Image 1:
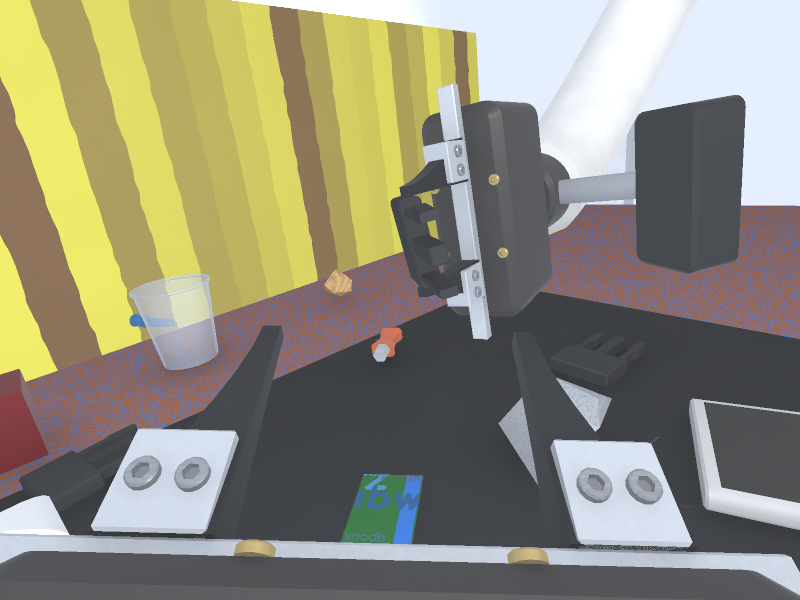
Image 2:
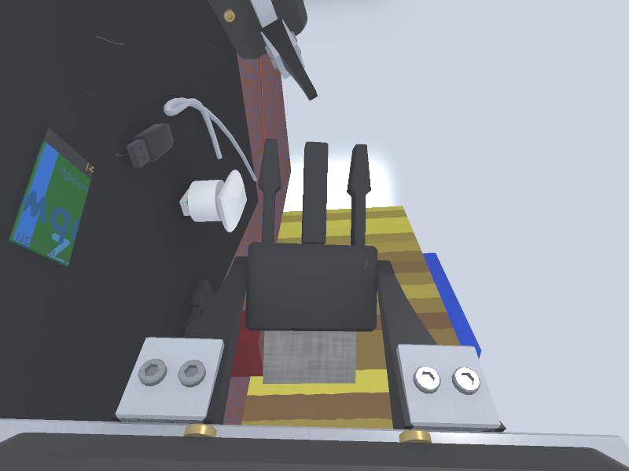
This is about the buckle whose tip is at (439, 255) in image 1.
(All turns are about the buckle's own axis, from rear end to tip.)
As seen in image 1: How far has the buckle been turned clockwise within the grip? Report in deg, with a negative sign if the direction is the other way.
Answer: -5

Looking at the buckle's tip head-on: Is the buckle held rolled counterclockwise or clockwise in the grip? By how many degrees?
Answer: Counterclockwise, 5 degrees
